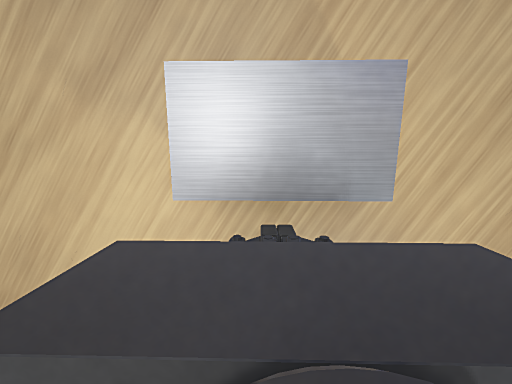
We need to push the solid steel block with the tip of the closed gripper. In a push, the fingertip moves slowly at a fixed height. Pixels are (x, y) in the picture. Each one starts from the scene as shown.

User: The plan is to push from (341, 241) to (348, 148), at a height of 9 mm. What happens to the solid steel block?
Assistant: It slides, and turns counterclockwise by about 25° (seen from above).

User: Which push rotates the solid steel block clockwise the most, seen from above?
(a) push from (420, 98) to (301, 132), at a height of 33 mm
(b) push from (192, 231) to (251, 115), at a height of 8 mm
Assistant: (b)

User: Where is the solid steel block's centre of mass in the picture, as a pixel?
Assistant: (278, 138)

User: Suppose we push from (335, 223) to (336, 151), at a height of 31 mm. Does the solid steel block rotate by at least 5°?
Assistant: Yes.

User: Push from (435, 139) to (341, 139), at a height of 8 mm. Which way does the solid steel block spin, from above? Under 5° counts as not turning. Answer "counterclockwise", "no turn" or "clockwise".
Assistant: no turn

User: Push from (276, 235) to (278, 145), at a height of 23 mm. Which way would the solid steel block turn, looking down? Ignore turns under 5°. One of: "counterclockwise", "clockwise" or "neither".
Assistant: neither
